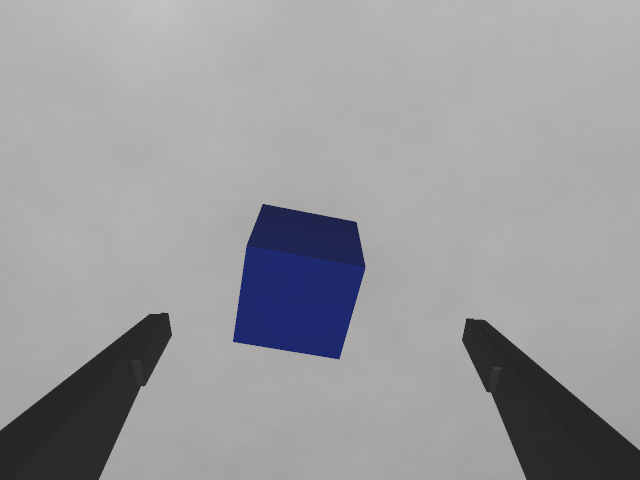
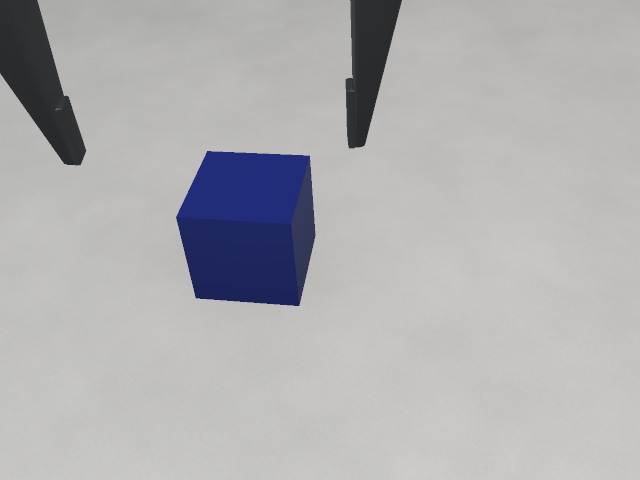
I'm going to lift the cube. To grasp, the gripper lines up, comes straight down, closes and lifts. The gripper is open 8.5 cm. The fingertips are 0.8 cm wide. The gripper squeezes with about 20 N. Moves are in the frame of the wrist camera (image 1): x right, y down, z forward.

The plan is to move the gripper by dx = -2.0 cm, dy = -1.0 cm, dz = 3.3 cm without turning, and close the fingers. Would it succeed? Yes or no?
Yes
